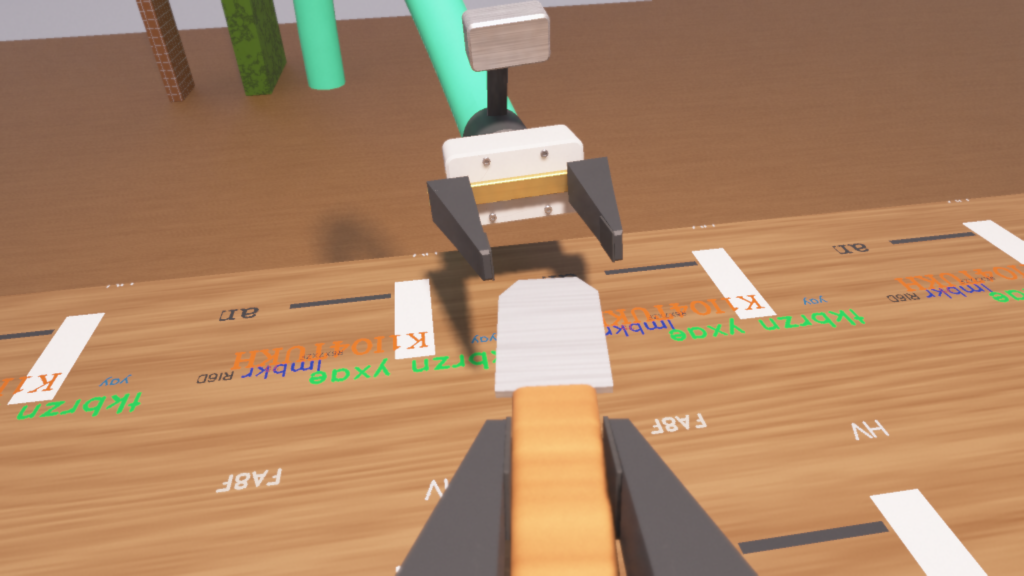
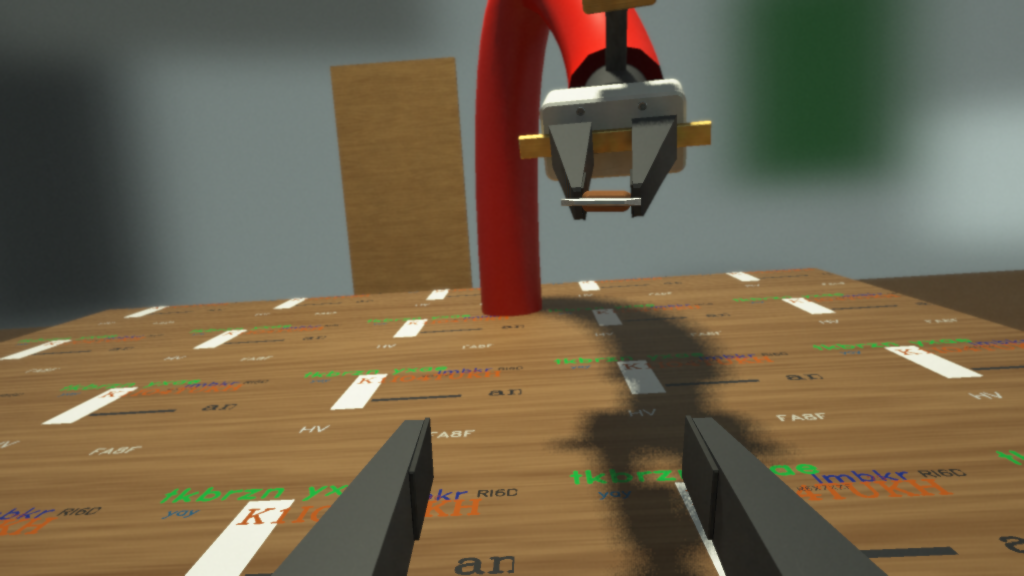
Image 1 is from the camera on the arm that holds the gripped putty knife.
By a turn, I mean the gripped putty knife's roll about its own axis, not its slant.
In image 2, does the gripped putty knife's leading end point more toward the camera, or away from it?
Toward

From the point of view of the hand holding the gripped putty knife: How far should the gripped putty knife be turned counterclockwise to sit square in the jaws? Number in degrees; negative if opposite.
-3

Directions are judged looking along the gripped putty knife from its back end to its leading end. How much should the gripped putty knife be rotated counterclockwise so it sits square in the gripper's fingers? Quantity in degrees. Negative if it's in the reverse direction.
-3

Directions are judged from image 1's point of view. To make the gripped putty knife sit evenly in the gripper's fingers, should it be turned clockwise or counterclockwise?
Clockwise
